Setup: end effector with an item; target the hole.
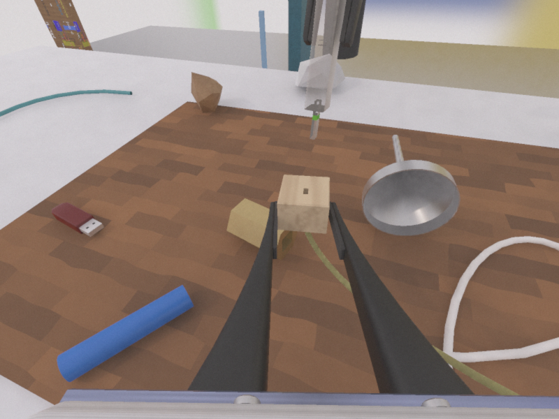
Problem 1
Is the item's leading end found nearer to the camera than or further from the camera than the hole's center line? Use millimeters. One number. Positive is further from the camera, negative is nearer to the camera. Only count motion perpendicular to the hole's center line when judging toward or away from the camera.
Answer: 9
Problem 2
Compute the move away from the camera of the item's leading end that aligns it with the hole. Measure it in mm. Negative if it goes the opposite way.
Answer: -9
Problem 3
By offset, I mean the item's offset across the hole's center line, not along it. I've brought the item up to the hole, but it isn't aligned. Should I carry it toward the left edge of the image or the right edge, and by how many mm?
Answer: The left edge, 2 mm
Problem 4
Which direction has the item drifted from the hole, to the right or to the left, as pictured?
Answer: It has drifted to the right.
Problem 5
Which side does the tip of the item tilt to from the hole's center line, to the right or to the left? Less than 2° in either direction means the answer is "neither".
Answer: left
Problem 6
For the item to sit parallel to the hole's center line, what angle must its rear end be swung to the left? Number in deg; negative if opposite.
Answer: 4
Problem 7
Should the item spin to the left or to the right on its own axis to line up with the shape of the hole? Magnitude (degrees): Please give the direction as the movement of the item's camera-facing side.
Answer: Unclear from this view: somewhere between 18° left and 24° right. A closer look or another angle would help.
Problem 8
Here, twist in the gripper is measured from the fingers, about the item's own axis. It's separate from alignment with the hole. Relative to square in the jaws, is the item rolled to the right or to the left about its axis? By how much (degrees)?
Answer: Unclear from this view: somewhere between 12° left and 31° right. I'd look again from closer, or from another side.
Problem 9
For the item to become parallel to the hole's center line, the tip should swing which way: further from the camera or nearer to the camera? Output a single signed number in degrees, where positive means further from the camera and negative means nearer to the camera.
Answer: 7
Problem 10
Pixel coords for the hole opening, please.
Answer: (305, 191)
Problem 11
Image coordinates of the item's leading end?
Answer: (313, 138)
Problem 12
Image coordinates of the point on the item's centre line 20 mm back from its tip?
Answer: (319, 89)
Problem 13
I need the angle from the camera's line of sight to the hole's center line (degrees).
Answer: 54
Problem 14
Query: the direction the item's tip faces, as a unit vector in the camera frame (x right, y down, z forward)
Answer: [-0.06, 0.84, 0.54]
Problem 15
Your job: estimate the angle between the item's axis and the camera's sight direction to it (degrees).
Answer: 71
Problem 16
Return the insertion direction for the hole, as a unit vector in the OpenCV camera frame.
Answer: [0.02, 0.77, 0.63]
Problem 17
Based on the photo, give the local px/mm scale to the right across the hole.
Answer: 2.2
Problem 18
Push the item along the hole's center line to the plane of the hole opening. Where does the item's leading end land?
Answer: (310, 180)
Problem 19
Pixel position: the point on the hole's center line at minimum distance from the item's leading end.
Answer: (308, 147)
